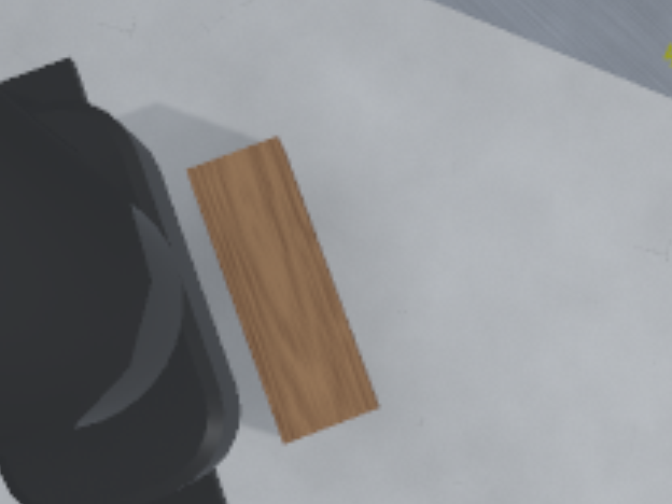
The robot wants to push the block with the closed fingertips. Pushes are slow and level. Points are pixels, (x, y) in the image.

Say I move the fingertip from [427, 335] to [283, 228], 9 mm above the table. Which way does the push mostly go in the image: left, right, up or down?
left

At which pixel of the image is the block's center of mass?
[284, 289]

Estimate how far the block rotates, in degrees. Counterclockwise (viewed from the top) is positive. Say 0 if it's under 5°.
13
